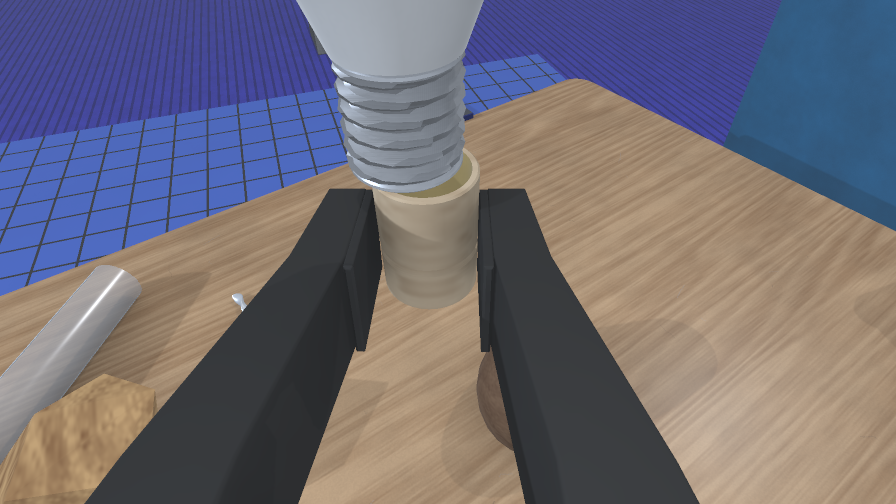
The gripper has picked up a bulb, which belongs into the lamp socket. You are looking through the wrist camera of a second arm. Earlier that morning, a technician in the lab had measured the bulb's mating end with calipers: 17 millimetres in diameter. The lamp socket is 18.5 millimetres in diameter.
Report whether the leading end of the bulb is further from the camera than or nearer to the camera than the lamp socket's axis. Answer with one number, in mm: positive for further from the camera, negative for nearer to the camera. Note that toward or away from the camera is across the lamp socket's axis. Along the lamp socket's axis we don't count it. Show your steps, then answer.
Leading end at [406, 159], lamp socket at [425, 168]
Gap along the axis ≈ 16.6 mm
Pushed straight in, it lands at [413, 242]
Its miss has a component of 72.9 px nearer to the camera
Scale that way ≈ 3.51 px/mm
Offset = 72.9 / 3.51 = 20.8 mm
Answer: -20.8
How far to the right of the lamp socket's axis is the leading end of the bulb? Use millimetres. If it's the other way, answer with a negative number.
-3.0
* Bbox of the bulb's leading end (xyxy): [353, 131, 459, 192]
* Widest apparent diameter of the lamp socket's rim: 94 px
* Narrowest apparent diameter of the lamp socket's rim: 56 px
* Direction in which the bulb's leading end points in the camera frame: [0.01, 0.71, 0.71]
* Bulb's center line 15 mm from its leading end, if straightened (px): [398, 59]
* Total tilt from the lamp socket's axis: 0 degrees
